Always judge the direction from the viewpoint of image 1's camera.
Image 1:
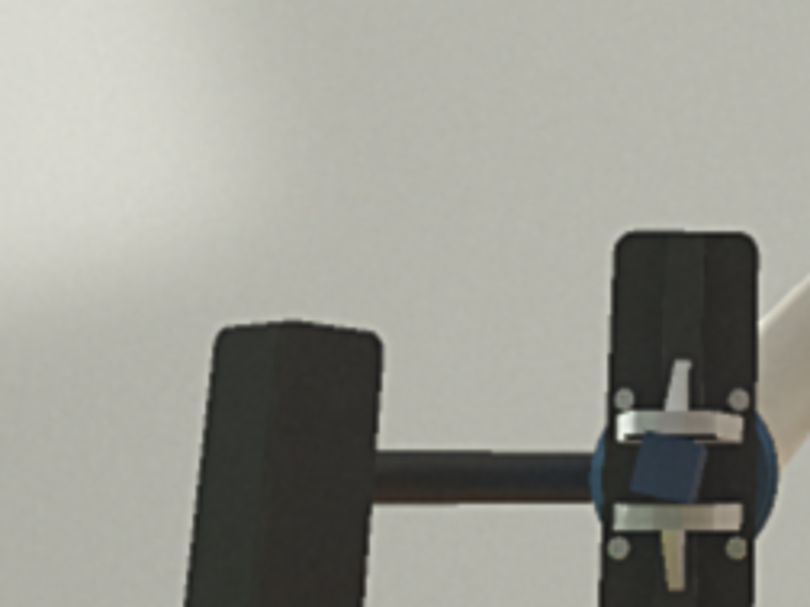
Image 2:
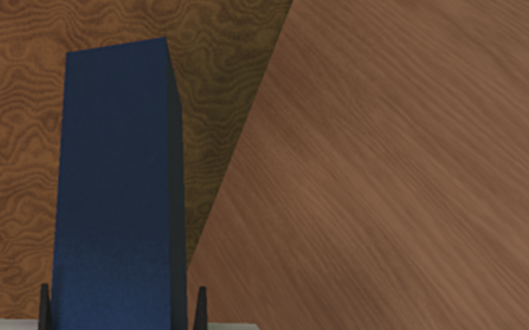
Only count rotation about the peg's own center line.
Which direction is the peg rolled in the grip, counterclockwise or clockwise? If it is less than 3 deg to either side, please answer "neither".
clockwise

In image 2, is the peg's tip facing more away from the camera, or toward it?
away
